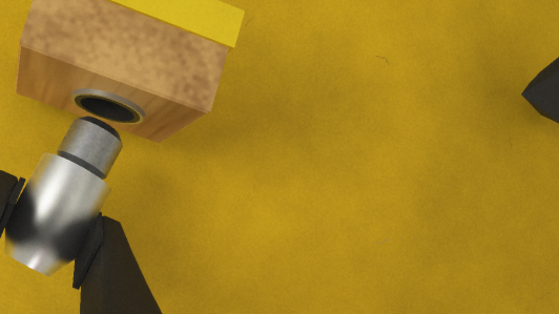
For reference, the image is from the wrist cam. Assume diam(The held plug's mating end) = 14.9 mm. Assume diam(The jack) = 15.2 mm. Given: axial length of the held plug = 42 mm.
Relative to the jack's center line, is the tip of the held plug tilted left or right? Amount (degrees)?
11 degrees right

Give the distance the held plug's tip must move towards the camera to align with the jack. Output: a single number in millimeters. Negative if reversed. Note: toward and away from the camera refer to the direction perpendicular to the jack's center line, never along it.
-0.9

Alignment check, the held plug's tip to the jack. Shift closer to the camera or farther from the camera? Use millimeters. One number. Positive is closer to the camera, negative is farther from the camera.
-0.9

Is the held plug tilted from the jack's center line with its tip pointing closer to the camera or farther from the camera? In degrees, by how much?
0 degrees

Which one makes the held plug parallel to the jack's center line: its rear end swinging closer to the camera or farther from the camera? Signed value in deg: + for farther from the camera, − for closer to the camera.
0
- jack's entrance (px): (107, 109)
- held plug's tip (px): (101, 126)
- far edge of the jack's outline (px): (104, 116)
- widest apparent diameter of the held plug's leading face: 39 px
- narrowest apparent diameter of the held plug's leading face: 10 px
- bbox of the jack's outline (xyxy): [80, 97, 134, 120]
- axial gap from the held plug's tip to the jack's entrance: 5.2 mm
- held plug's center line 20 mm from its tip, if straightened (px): (80, 197)
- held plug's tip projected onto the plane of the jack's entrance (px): (107, 108)
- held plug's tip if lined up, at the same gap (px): (101, 127)
